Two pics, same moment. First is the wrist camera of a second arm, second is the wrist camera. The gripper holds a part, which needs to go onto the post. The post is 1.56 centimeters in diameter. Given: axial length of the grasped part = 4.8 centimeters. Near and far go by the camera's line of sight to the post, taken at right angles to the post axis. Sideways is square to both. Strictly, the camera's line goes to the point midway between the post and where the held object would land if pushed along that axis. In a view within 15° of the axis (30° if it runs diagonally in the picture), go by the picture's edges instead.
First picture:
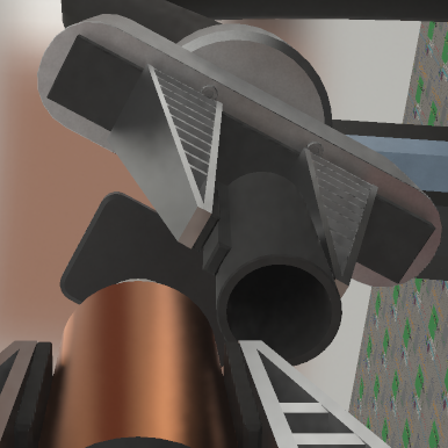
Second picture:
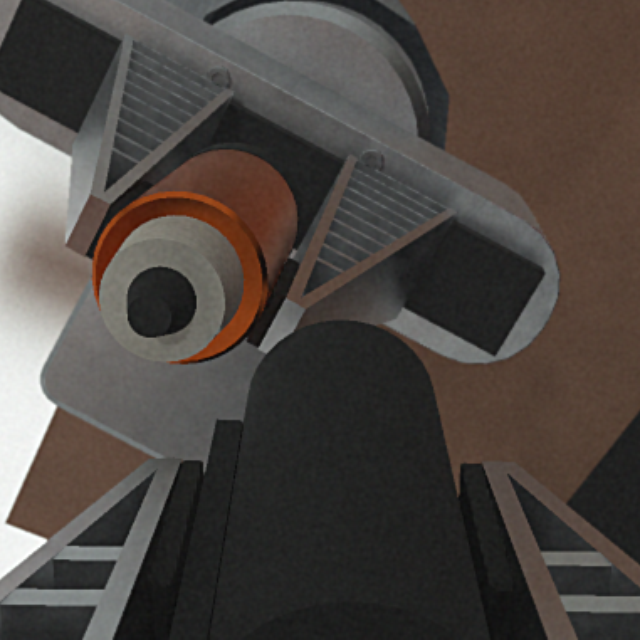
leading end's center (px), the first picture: (278, 312)
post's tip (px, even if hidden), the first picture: (138, 306)
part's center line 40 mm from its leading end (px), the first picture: (263, 227)
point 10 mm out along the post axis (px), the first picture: (138, 282)
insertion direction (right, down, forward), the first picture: [0.00, 0.24, -0.97]
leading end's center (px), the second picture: (341, 407)
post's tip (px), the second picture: (149, 316)
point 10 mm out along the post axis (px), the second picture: (125, 346)
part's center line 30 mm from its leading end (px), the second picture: (346, 573)
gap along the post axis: 1.1 mm
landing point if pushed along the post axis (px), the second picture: (341, 403)
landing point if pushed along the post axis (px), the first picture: (280, 315)

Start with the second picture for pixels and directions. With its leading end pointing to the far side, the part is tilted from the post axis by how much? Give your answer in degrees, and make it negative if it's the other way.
-2

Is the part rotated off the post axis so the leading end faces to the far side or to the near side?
near side

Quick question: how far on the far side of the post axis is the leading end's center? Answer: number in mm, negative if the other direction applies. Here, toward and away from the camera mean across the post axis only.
+0.1

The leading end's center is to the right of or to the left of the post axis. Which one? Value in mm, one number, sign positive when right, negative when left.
+22.1

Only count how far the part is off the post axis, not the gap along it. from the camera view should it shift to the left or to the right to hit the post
to the left

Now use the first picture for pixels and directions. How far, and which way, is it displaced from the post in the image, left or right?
21.2 mm right

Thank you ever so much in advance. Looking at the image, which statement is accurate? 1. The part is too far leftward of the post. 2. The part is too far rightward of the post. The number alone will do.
2
